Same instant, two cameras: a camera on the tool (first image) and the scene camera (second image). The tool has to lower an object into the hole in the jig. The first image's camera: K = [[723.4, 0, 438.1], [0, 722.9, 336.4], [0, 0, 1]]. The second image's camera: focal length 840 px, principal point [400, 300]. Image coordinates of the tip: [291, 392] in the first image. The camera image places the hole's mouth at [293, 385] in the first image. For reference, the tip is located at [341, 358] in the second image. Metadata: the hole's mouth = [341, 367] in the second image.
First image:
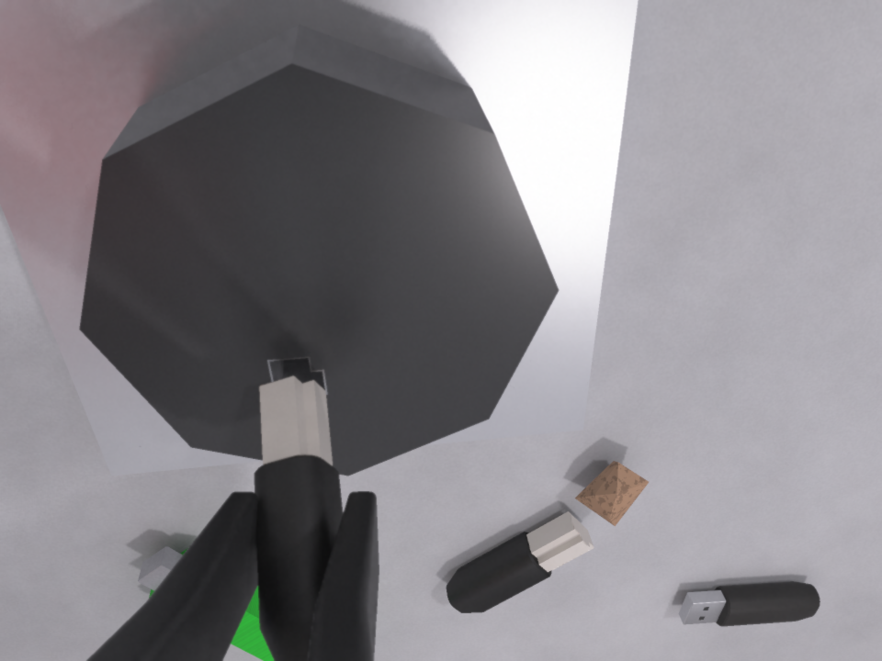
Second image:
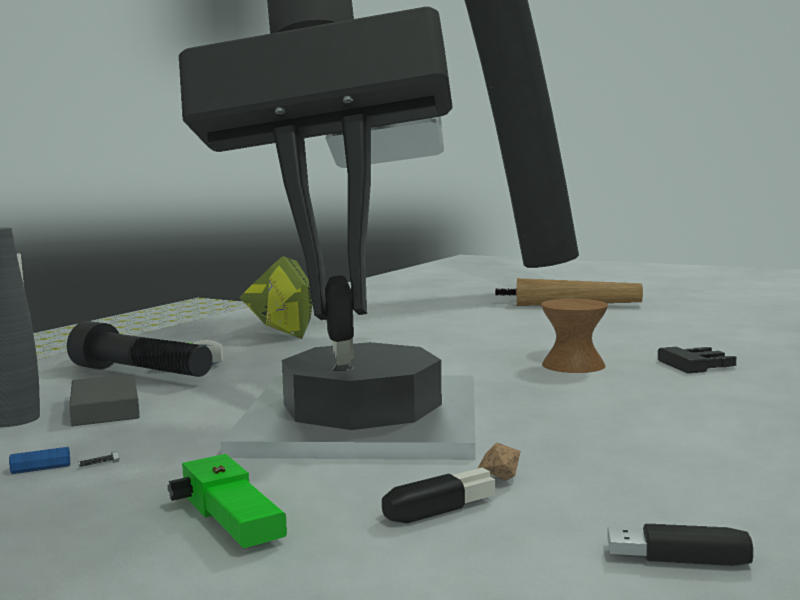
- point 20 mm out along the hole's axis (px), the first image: [287, 461]
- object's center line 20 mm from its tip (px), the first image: [299, 499]
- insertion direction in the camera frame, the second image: [0.02, 0.99, 0.17]
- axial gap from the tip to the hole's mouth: 4.4 mm
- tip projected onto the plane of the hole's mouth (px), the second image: [342, 366]
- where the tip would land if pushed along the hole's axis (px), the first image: [293, 377]
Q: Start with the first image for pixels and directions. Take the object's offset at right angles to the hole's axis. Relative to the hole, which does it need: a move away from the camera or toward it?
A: away
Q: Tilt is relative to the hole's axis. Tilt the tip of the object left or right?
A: Right
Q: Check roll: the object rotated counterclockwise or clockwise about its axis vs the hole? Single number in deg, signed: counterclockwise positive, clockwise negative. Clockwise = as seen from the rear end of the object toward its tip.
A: +19
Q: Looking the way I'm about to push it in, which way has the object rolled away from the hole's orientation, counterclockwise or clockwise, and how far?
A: Counterclockwise, 19°.
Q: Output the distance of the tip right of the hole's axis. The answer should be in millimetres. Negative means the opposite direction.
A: -0.2
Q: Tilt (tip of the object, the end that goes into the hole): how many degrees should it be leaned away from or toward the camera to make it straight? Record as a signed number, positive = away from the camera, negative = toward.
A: 23°
